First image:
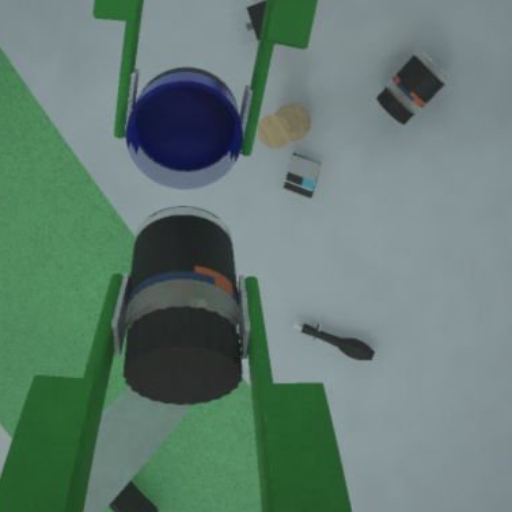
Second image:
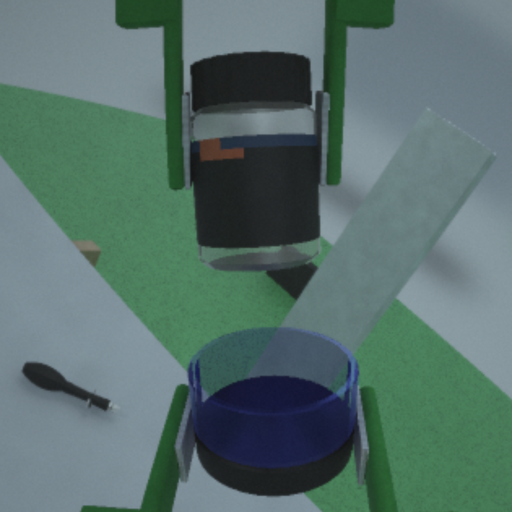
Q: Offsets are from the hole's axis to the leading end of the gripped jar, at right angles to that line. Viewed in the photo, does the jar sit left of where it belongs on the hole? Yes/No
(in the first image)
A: No

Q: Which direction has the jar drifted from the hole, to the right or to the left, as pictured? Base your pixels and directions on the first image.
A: It has drifted to the right.

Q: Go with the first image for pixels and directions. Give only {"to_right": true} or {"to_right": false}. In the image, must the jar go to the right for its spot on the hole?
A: {"to_right": false}

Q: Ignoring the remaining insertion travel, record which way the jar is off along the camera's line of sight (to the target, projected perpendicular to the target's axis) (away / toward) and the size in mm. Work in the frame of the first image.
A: Away, 31 mm

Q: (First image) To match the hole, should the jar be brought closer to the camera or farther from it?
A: Closer

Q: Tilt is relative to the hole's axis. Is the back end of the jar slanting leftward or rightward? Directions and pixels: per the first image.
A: It slants rightward.

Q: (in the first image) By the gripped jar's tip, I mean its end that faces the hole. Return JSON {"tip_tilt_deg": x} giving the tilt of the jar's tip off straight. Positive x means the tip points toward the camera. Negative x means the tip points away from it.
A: {"tip_tilt_deg": 9}

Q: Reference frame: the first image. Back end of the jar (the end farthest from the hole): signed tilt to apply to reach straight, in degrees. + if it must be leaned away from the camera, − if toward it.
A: -9°
